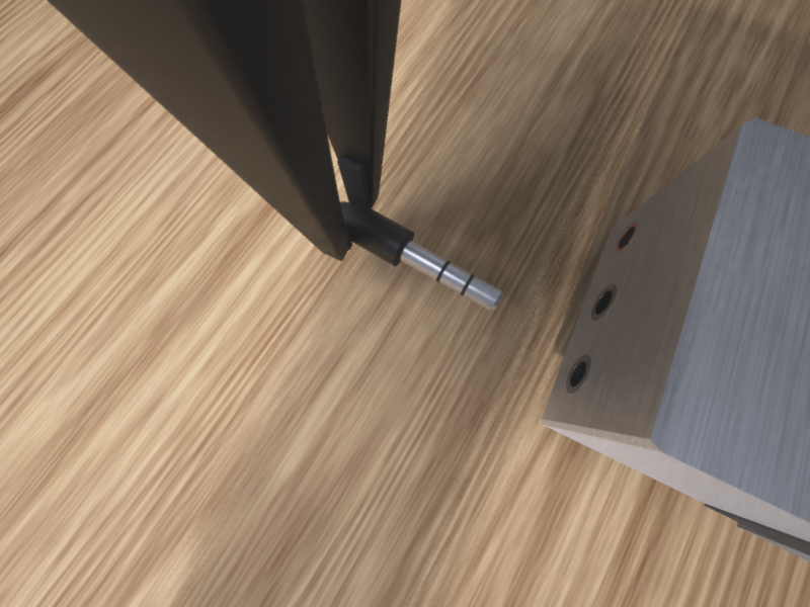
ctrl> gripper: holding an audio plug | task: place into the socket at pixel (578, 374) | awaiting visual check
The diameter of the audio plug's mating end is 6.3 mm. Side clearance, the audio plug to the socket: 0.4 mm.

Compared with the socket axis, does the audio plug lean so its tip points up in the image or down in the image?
Down

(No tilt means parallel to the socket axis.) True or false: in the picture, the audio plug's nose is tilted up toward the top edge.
False

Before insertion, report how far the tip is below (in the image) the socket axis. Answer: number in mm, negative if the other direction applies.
-8.2

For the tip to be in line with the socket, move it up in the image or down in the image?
Down

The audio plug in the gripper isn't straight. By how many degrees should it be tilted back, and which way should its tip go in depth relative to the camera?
4°, tip away from the camera

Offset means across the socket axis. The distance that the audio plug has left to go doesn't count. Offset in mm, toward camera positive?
-2.9 mm

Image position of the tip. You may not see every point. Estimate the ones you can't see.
(498, 302)

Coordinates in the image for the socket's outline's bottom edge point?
(571, 386)

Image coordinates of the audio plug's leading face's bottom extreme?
(494, 309)

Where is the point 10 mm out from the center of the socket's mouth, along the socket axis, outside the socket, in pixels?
(540, 356)

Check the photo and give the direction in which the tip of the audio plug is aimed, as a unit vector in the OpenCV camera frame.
[0.85, 0.50, -0.18]

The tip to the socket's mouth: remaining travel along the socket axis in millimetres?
25.0 mm

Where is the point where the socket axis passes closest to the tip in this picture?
(486, 331)

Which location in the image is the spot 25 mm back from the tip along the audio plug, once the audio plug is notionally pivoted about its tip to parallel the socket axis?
(414, 264)

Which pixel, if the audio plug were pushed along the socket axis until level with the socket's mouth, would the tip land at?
(588, 343)

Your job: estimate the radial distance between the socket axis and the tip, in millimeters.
8.7
